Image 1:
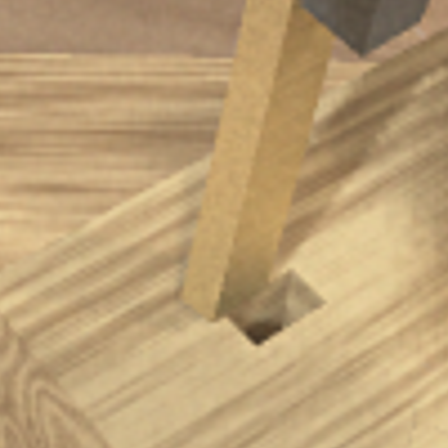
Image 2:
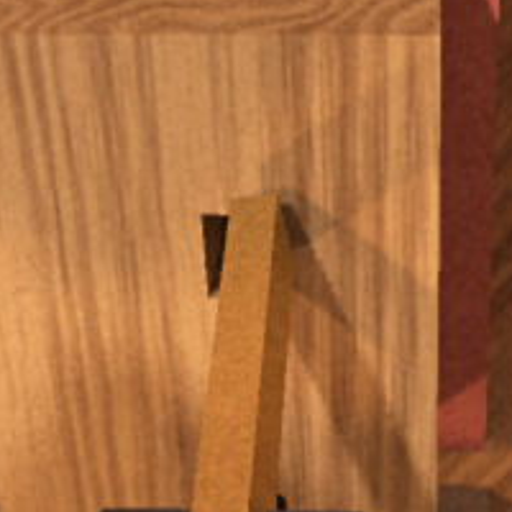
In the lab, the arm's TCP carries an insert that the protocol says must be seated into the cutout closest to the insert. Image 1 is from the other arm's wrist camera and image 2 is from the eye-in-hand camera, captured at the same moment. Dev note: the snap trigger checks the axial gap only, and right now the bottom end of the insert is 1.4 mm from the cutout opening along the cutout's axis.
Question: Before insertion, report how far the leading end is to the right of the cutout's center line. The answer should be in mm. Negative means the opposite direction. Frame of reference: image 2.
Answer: +2.1
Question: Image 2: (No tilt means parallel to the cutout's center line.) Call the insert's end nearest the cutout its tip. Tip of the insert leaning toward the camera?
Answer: Yes
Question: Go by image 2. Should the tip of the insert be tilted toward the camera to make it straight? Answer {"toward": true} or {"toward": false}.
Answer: {"toward": false}
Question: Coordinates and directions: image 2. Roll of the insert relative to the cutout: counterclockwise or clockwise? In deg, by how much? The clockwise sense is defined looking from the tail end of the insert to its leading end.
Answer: counterclockwise, 8.2°
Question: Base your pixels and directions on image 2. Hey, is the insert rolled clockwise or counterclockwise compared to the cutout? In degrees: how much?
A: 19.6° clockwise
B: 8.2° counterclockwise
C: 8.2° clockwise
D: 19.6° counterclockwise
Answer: B
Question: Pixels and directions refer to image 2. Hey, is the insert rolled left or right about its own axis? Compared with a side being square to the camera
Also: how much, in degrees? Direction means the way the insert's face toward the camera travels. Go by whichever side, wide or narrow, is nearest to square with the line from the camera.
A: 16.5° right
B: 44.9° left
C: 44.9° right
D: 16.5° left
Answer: D
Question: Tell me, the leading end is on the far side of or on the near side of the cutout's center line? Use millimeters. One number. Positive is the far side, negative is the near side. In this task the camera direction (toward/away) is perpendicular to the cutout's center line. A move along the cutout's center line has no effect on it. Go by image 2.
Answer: -4.2
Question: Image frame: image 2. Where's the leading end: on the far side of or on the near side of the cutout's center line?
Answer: near side
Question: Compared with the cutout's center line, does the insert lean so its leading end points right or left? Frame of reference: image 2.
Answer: left
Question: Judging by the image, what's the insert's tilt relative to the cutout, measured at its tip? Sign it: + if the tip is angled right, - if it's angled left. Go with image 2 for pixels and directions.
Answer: -3.4°
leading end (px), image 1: (223, 294)
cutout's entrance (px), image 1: (274, 307)
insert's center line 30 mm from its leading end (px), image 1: (290, 25)
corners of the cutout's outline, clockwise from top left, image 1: (221, 311), (292, 268), (326, 303), (255, 347)
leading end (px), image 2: (263, 228)
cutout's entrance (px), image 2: (232, 257)
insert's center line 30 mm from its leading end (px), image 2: (237, 486)
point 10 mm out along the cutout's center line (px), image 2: (219, 316)
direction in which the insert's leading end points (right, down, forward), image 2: [0.00, -0.67, 0.74]
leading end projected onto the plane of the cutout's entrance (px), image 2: (265, 220)
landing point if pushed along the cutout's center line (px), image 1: (222, 303)
